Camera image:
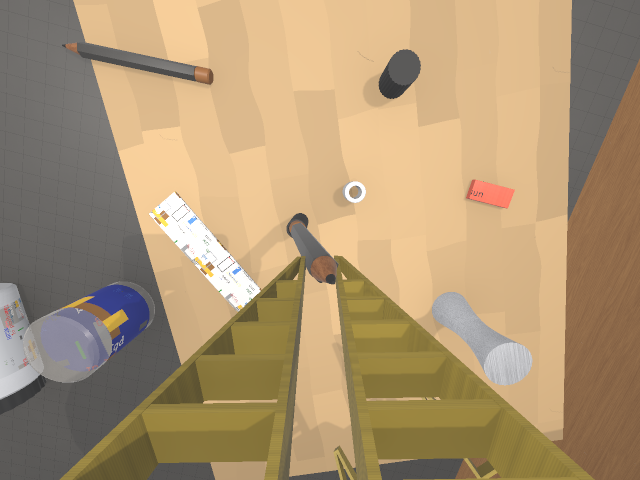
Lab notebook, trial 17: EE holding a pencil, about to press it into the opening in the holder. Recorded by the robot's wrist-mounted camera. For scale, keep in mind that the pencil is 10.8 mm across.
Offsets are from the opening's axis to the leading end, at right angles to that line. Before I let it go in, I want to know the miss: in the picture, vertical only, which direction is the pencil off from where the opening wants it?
Up

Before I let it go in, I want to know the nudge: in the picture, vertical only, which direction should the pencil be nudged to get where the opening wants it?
Down

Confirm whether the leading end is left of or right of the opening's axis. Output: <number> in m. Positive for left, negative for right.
-0.0010

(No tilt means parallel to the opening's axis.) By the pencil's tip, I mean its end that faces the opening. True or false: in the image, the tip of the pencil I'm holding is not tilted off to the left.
False
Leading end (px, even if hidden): (296, 228)
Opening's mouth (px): (296, 229)
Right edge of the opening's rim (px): (304, 229)
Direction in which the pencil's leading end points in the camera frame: [-0.18, -0.19, 0.97]
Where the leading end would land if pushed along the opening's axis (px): (297, 226)
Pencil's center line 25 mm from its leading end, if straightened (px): (293, 234)
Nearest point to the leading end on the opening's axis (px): (295, 230)
